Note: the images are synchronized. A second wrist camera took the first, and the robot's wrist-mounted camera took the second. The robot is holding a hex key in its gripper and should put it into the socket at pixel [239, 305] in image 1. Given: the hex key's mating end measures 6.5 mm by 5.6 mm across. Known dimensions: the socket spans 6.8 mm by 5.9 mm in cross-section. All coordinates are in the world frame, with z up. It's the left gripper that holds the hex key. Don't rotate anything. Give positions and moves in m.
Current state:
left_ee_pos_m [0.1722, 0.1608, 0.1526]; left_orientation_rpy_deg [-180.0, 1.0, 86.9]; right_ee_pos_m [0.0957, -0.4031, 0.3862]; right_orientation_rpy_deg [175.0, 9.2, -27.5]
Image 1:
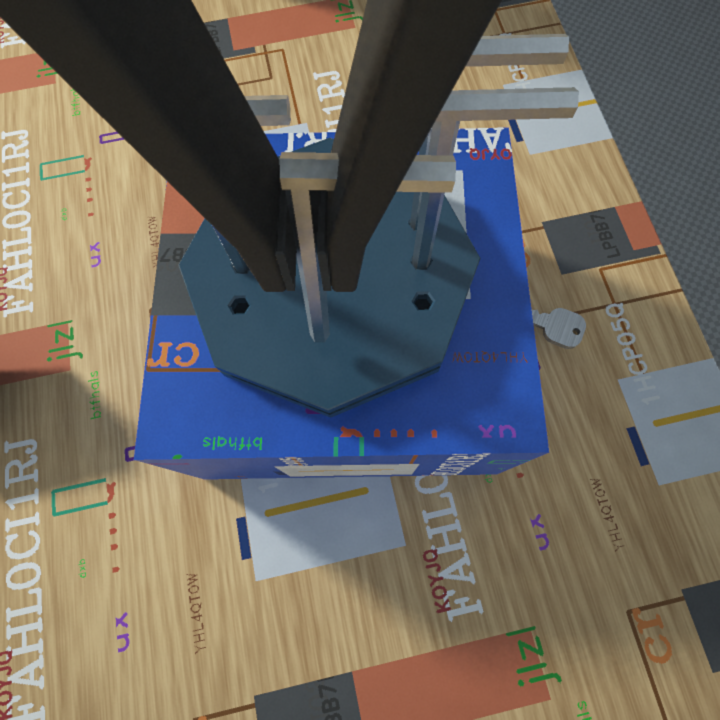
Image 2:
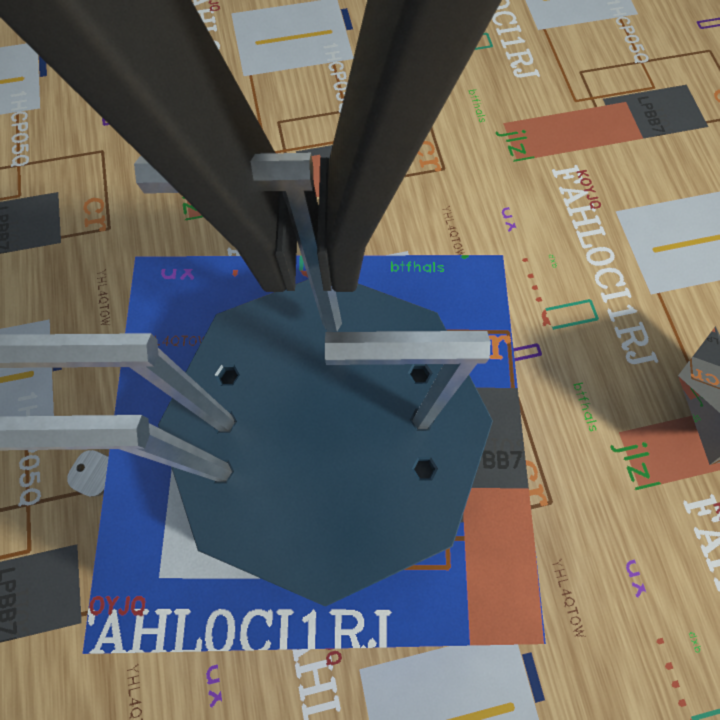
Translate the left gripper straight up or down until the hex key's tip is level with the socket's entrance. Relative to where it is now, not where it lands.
[0.0000, 0.0000, -0.0080]
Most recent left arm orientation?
[-180.0, 1.0, 86.9]
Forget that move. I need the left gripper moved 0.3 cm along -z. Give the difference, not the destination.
[0.0000, 0.0000, -0.0030]
